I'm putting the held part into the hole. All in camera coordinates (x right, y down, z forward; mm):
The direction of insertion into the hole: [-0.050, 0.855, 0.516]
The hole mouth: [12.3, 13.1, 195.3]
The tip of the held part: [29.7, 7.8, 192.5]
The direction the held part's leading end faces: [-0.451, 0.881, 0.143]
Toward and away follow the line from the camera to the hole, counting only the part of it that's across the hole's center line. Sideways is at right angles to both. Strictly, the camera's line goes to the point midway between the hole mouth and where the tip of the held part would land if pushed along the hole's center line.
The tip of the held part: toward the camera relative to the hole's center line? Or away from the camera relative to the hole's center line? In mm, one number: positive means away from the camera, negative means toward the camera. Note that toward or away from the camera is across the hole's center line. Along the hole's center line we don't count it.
3.1
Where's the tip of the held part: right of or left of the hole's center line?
right
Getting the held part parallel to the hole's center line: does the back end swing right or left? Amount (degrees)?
left, 20.4 degrees
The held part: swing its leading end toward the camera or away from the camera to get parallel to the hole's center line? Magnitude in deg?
away, 24.9 degrees
